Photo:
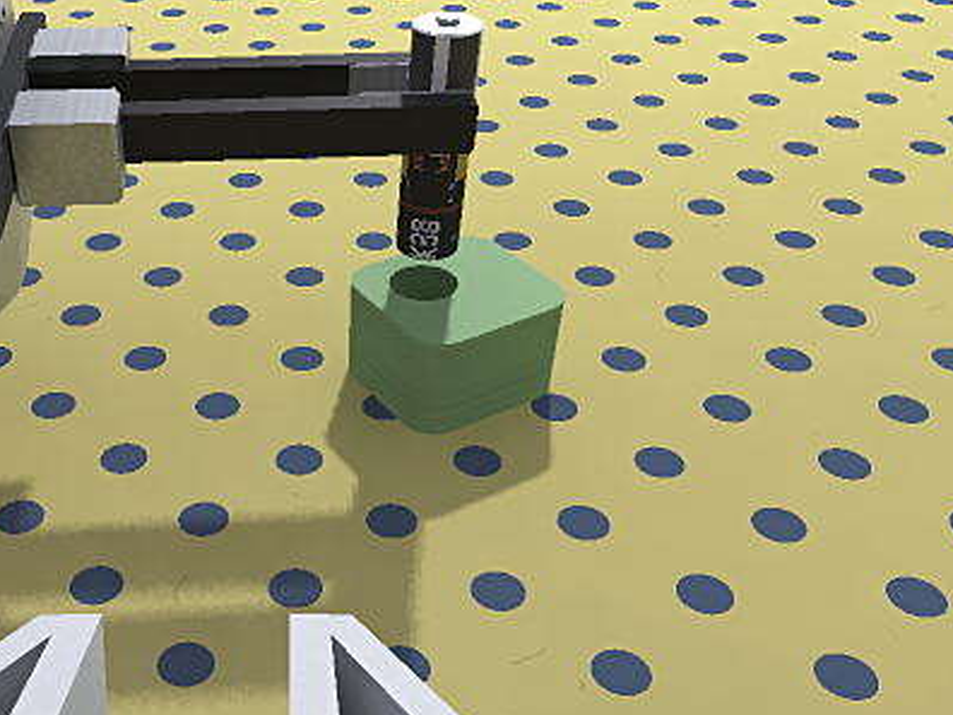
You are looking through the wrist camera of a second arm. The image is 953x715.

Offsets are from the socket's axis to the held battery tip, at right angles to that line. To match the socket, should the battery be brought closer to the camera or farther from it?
Closer
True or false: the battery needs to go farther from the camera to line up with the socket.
False
